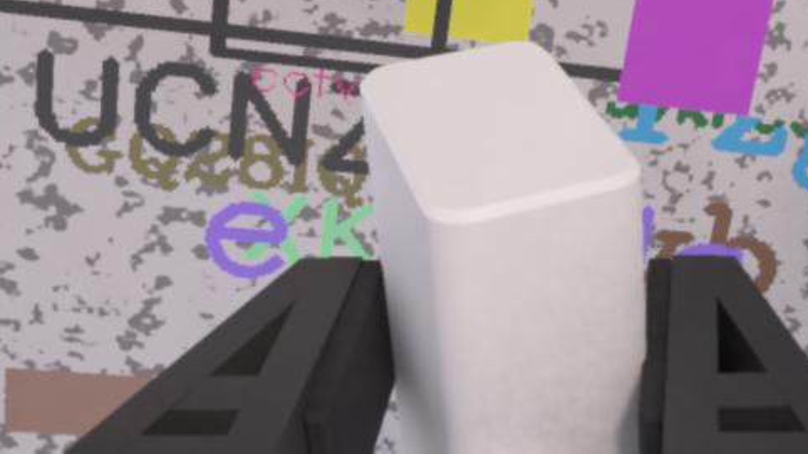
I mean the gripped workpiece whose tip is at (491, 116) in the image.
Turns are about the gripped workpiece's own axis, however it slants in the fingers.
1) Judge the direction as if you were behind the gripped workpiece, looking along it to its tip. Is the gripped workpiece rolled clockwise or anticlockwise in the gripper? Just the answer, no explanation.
Clockwise
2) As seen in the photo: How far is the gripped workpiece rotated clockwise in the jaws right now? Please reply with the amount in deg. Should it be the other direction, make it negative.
-24
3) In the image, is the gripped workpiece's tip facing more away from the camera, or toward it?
Toward
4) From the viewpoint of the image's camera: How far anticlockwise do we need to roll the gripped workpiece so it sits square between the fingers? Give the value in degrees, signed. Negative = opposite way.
-24
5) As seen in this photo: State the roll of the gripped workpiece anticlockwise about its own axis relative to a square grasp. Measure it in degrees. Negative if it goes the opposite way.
24
